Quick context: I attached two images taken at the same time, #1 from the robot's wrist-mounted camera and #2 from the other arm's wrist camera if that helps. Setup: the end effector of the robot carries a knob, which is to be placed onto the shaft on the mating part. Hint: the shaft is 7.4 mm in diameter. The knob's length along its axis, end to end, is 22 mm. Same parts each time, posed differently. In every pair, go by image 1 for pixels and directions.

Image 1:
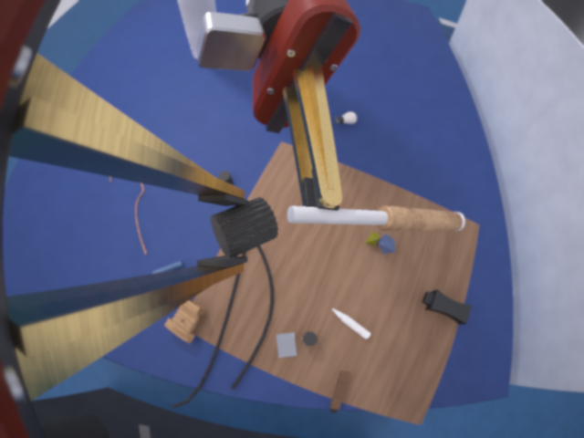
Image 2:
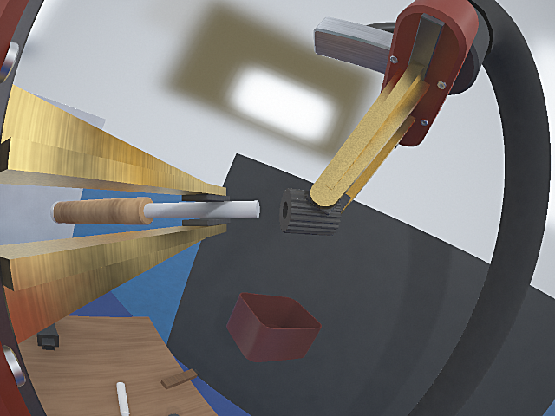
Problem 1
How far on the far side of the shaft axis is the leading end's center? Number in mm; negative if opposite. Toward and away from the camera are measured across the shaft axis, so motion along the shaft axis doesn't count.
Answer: -0.2
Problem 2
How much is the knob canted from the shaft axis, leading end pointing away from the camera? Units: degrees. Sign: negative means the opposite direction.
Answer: 4
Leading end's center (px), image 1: x=266, y=217
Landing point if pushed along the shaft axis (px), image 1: x=290, y=218
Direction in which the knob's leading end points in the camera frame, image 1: [0.82, -0.37, 0.44]
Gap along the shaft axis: 11.4 mm

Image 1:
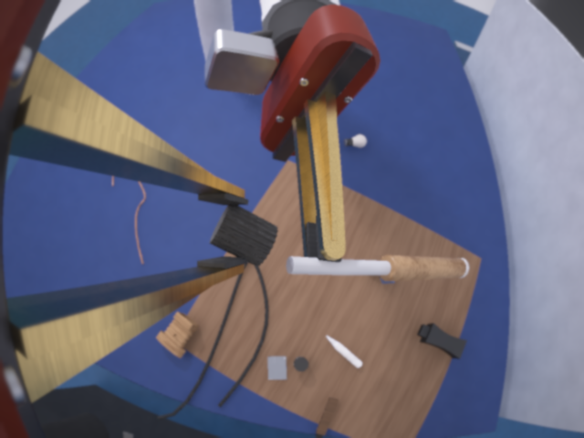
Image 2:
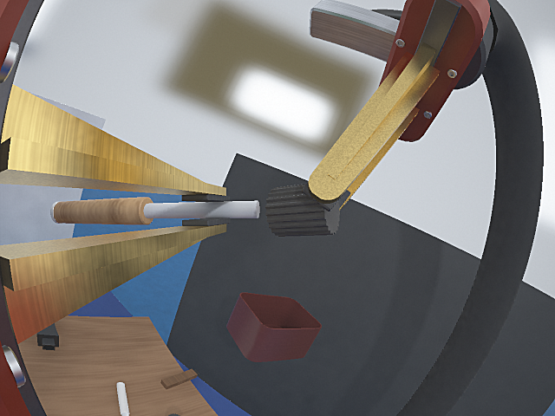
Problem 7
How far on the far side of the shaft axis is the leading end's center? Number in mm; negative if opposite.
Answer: 3.4
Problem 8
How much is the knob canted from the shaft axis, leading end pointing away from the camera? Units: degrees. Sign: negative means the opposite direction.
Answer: -3
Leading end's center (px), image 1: x=266, y=246
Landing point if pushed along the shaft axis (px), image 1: x=287, y=247
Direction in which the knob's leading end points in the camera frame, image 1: [0.84, 0.45, 0.31]
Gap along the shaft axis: 9.9 mm

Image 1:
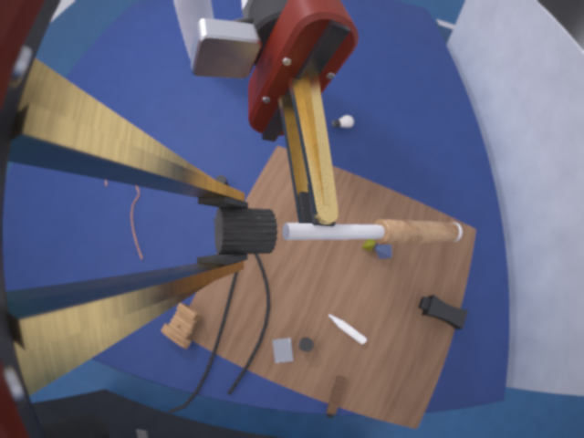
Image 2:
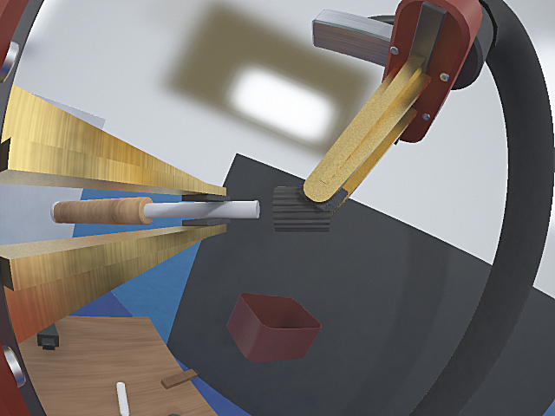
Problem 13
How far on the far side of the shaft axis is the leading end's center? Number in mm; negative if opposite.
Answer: 0.0
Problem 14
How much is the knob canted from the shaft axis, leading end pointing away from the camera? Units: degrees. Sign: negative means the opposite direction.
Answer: 0
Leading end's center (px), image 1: x=269, y=231
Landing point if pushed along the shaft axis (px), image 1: x=285, y=231
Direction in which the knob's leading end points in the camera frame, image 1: [0.90, 0.02, 0.44]
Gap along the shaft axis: 7.9 mm

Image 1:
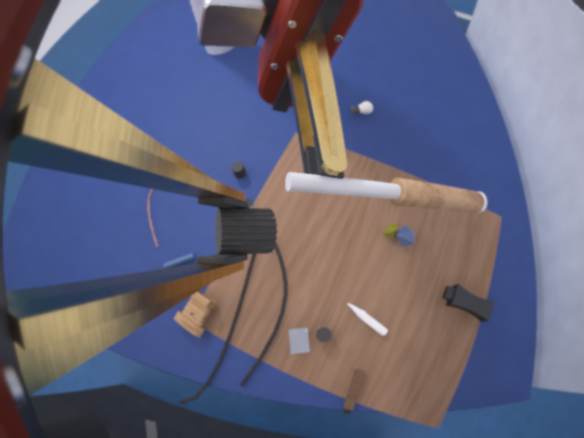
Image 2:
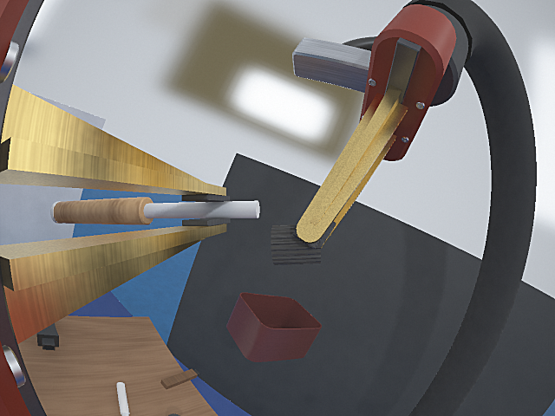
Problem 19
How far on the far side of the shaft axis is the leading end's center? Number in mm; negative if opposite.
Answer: 9.3
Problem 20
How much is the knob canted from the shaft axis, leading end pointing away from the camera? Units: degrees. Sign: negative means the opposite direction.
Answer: 3
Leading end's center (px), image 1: x=269, y=230
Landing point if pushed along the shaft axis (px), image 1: x=279, y=231
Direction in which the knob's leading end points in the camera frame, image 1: [0.92, 0.01, 0.40]
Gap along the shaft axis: 4.4 mm

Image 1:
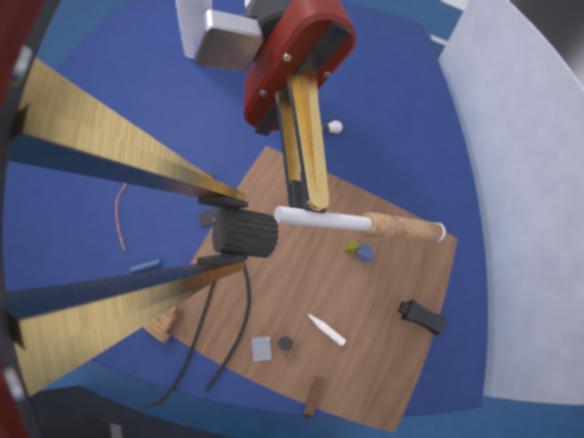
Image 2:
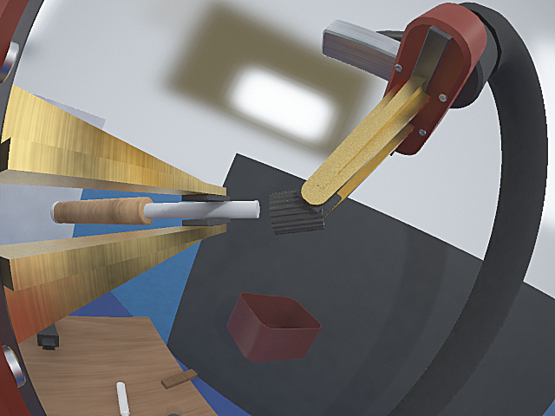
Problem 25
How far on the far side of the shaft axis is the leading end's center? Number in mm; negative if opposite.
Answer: -1.8
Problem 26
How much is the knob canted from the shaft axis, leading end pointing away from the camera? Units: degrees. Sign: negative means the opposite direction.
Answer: 5
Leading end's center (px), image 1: x=266, y=236
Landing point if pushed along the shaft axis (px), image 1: x=277, y=236
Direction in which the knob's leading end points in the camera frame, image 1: [0.81, 0.15, 0.57]
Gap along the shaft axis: 5.4 mm

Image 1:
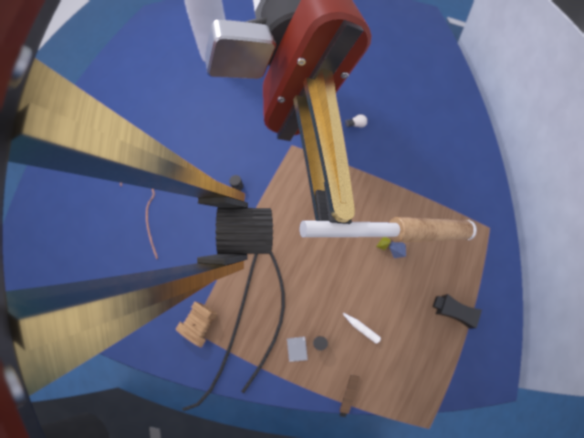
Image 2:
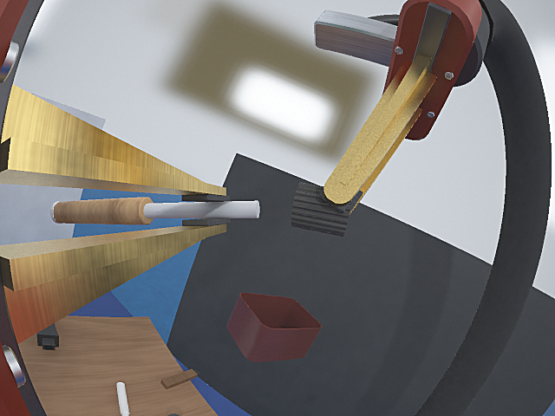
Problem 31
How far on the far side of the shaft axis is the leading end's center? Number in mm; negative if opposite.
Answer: -2.5
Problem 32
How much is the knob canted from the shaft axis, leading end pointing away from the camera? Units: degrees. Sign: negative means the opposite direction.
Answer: -12
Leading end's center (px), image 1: x=270, y=231
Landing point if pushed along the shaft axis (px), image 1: x=305, y=231
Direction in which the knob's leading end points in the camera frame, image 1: [0.98, 0.01, 0.20]
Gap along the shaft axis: 16.2 mm
